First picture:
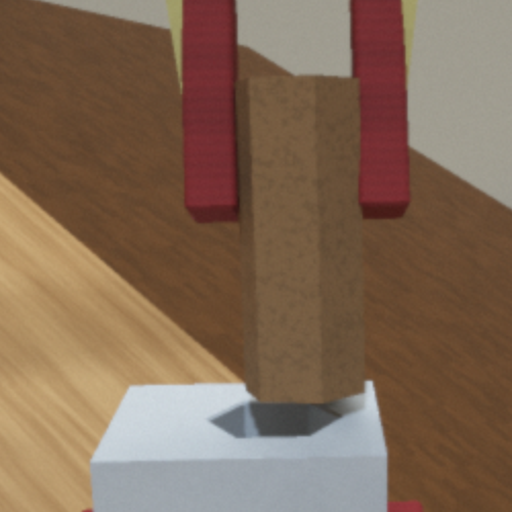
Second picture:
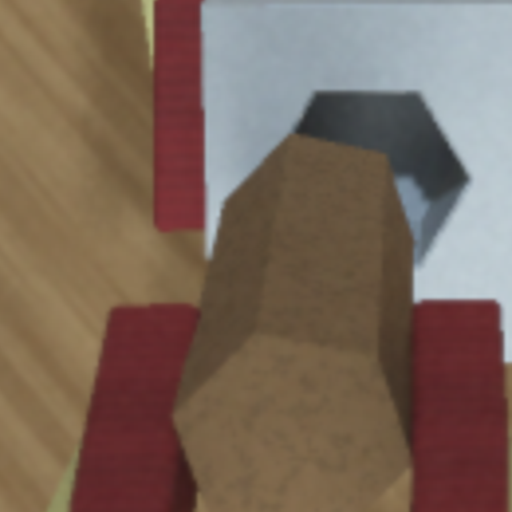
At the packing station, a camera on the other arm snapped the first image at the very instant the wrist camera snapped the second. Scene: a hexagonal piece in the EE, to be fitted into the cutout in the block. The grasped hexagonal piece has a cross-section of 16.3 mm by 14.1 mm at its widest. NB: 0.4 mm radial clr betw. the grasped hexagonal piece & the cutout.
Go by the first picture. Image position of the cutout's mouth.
(274, 417)

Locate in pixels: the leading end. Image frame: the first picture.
(304, 392)

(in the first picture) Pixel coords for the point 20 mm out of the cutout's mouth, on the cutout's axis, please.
(269, 265)

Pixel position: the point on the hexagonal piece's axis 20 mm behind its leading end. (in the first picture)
(300, 239)

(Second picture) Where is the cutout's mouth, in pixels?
(368, 180)

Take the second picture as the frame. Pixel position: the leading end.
(319, 220)

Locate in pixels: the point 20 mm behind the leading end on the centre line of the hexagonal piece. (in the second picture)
(308, 318)

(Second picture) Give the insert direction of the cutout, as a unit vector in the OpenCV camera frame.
[-0.08, -0.19, 0.98]

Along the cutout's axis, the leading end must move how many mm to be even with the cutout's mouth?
2.6 mm

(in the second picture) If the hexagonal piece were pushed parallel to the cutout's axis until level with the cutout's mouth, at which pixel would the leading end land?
(321, 212)

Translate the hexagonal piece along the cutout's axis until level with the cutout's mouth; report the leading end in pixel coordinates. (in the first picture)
(305, 410)

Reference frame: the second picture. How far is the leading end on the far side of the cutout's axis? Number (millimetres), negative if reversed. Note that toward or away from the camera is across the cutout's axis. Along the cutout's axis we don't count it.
+3.3

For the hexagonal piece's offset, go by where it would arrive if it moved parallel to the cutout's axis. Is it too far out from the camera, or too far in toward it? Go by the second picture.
Too far out from the camera, 3.3 mm.

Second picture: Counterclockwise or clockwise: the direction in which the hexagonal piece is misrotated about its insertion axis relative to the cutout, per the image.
clockwise

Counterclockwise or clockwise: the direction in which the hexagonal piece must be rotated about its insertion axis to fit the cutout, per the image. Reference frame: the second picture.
counterclockwise

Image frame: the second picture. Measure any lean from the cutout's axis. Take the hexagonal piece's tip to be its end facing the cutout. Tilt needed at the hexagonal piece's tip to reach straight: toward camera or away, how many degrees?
Away, 5°

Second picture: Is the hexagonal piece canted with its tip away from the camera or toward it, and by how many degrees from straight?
Tip toward the camera, 5°
